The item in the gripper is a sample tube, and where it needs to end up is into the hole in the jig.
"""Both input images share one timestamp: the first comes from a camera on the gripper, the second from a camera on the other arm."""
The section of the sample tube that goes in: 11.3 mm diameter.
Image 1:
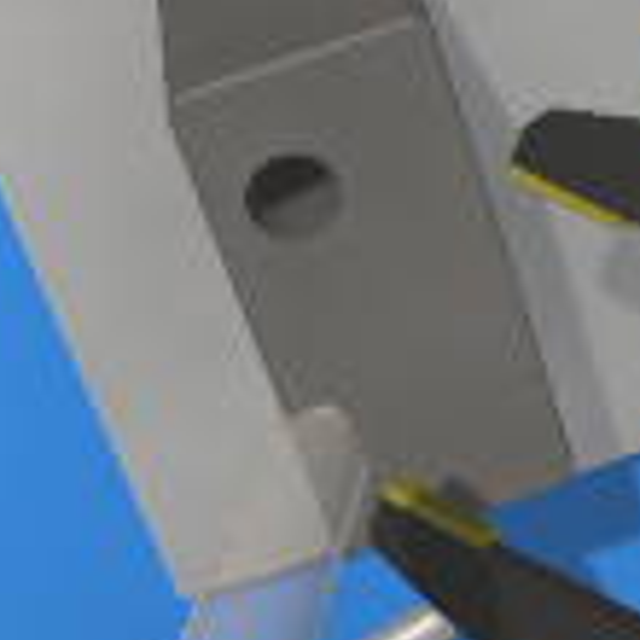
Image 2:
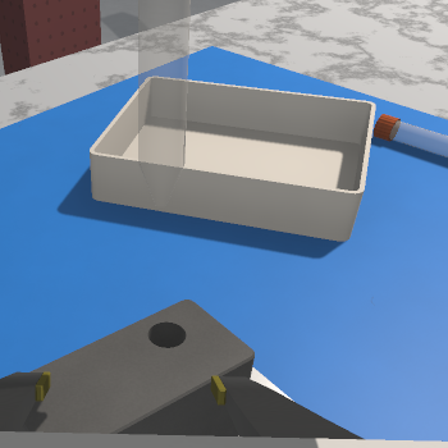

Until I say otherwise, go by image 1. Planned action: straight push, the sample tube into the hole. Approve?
Not yet. Tilt the sample tube's tail end 14° right and 7° farther from the camera, pivoting on its tip. Move the sample tube 0.6 mm right and 3.4 mm closer to the camera. Then guide it straight in.
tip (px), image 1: (329, 417)
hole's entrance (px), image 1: (293, 198)
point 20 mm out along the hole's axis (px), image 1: (308, 275)
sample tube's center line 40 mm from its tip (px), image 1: (256, 619)
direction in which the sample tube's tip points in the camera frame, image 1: [0.22, -0.33, 0.92]
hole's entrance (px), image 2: (167, 334)
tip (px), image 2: (160, 205)
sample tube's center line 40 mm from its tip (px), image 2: (164, 23)
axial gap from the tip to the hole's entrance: 45.2 mm
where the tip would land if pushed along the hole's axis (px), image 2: (156, 336)
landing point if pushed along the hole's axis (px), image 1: (293, 223)
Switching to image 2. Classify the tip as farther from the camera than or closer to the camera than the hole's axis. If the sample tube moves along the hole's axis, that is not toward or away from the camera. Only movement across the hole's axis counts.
closer
